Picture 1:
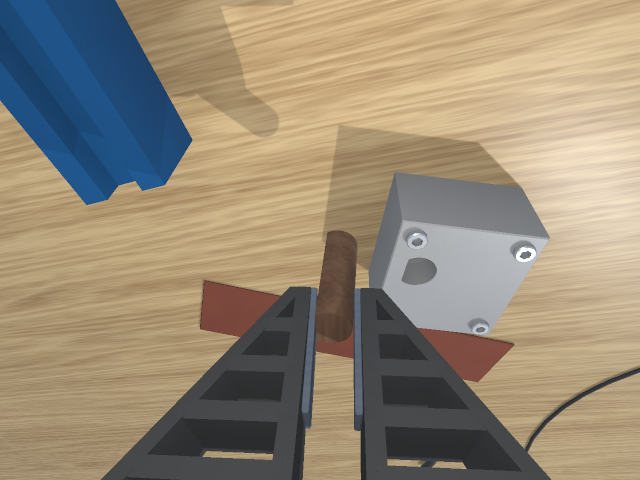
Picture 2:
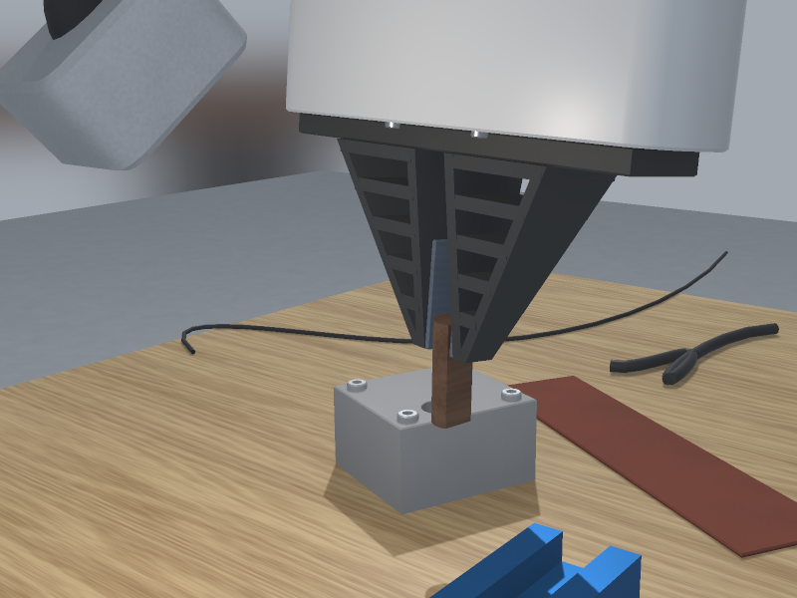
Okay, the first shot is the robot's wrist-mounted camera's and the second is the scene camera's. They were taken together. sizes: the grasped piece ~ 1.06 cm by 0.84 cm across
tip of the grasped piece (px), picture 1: (338, 245)
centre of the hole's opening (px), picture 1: (416, 272)
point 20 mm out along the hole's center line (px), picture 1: (425, 323)
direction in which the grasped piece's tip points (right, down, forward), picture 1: [0.11, -0.64, 0.76]
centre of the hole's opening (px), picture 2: (441, 406)
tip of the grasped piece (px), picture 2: (451, 421)
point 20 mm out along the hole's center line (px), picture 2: (441, 341)
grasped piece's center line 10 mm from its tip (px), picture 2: (451, 386)
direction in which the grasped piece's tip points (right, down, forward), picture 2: [-0.01, 0.96, 0.30]
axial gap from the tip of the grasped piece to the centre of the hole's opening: 0.007 m
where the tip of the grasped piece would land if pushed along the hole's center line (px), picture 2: (451, 444)
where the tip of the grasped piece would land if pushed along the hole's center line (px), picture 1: (338, 229)
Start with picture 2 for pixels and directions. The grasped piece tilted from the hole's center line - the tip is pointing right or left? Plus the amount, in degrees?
1° left
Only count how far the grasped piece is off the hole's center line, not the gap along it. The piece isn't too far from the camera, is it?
No, it isn't.
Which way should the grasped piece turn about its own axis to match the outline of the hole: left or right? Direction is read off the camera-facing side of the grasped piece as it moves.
left
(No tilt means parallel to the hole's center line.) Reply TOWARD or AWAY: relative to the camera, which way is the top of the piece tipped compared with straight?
TOWARD
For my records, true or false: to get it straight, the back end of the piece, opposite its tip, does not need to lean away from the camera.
False
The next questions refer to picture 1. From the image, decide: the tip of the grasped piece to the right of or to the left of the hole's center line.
left
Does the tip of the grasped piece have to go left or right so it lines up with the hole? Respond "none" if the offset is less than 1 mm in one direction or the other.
right
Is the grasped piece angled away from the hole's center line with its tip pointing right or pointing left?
right
